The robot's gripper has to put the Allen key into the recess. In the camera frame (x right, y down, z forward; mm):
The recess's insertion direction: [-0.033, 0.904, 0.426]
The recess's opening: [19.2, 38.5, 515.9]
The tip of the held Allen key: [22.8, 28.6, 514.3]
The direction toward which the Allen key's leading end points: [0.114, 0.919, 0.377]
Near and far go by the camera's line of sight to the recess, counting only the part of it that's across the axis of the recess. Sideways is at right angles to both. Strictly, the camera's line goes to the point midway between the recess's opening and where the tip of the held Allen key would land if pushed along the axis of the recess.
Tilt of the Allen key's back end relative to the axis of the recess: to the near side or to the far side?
far side

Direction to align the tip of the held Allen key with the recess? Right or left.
left

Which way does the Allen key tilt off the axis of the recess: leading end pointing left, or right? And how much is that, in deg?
9° right

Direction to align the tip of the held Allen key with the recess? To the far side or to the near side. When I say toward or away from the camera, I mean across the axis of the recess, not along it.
near side
